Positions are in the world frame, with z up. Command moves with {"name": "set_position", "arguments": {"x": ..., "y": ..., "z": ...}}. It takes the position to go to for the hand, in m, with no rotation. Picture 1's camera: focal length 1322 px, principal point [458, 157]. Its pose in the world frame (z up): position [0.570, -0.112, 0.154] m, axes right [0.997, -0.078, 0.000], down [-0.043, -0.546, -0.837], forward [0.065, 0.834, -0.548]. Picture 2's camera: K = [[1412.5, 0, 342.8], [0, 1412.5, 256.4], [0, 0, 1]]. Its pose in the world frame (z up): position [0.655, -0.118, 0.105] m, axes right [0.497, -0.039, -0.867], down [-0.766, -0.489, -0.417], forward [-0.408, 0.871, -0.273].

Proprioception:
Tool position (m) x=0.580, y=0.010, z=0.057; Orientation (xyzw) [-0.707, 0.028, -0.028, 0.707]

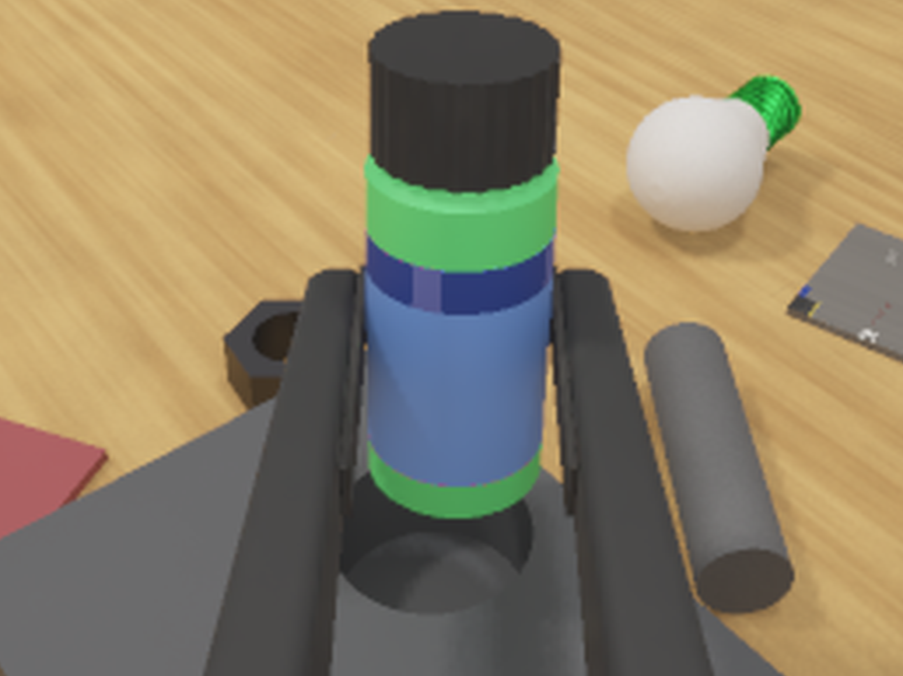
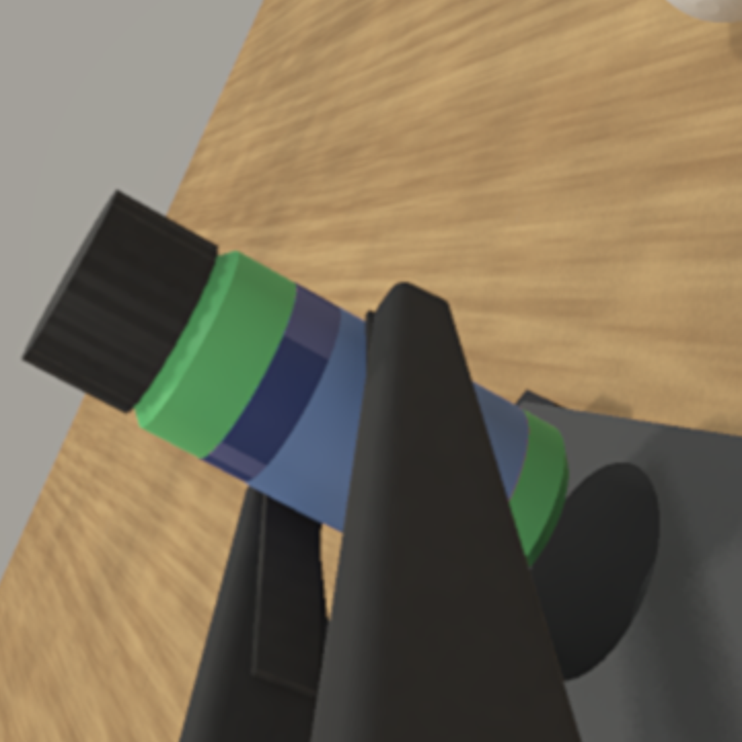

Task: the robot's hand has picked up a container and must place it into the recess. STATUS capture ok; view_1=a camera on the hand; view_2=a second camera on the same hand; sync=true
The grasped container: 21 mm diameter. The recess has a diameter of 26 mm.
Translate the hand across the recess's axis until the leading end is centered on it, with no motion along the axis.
{"name": "set_position", "arguments": {"x": 0.577, "y": 0.010, "z": 0.057}}
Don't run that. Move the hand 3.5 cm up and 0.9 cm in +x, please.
{"name": "set_position", "arguments": {"x": 0.589, "y": 0.010, "z": 0.092}}
